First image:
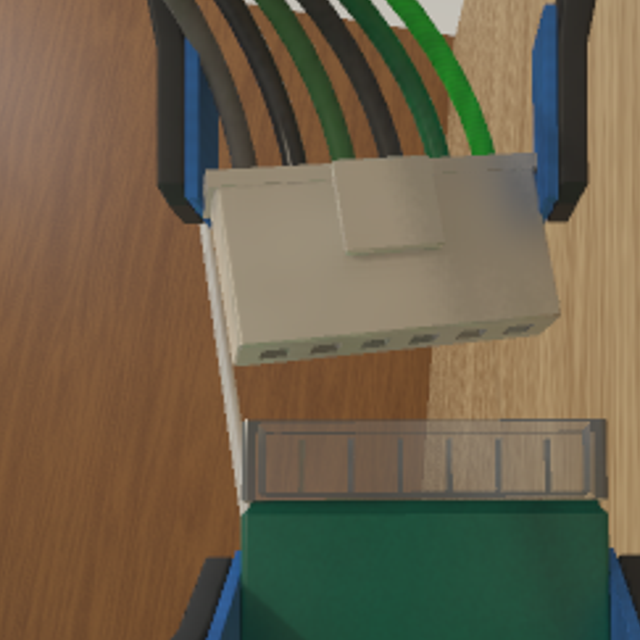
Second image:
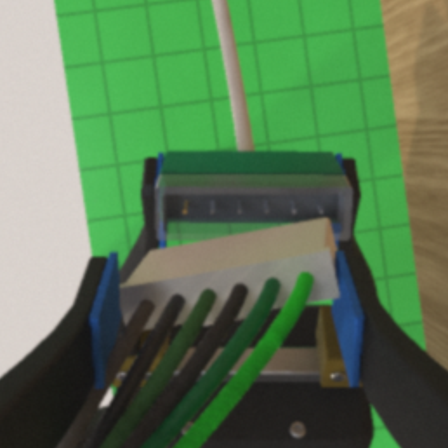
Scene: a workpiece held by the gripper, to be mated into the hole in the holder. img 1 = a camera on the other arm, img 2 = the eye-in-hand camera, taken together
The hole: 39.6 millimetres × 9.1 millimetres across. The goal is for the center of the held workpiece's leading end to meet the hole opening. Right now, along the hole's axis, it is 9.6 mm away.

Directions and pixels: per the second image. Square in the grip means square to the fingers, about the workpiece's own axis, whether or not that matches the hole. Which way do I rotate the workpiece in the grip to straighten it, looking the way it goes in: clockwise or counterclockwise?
clockwise

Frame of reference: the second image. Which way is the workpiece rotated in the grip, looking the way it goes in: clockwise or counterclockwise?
counterclockwise

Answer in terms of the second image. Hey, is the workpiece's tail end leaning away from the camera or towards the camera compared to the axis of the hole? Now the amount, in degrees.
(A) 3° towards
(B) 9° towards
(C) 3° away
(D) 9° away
A

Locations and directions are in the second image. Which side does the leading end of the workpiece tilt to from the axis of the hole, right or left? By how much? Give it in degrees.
right, 9°

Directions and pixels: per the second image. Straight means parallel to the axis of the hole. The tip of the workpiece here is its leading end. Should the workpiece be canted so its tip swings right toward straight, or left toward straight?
Left

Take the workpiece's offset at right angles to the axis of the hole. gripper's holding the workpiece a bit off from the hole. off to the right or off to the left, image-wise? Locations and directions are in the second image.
to the left

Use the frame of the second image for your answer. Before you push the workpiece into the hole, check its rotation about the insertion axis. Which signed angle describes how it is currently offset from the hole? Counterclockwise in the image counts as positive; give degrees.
+15°

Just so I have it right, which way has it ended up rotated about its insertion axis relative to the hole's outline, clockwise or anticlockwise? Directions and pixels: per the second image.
Anticlockwise

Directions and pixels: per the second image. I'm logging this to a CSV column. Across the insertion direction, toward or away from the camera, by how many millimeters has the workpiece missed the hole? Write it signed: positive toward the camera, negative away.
-4.9

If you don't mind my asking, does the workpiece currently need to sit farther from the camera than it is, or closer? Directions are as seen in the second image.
closer
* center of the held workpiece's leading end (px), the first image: (399, 341)
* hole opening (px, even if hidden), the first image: (424, 426)
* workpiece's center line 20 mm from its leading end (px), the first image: (372, 183)
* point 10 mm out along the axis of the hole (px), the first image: (424, 346)
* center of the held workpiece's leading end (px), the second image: (241, 253)
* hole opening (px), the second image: (253, 214)
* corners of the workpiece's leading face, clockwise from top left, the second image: (148, 250), (329, 216), (338, 255), (158, 287)
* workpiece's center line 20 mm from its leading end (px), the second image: (225, 291)
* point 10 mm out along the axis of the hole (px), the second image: (255, 230)
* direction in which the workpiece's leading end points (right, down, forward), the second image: [0.16, -0.26, 0.95]
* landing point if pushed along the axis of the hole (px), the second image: (240, 236)
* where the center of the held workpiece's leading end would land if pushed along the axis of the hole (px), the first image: (400, 421)

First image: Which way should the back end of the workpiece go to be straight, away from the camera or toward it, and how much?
Toward the camera, 2 degrees.

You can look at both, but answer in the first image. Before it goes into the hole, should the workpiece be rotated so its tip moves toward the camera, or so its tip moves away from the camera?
It should be rotated so its tip moves away from the camera.
